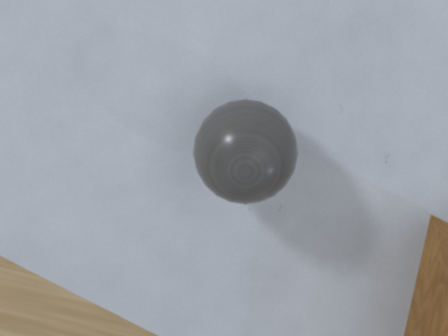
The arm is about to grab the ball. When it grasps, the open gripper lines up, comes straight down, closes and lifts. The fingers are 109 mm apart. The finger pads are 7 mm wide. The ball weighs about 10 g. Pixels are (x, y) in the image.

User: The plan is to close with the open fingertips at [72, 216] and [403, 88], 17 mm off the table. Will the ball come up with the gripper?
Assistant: Yes
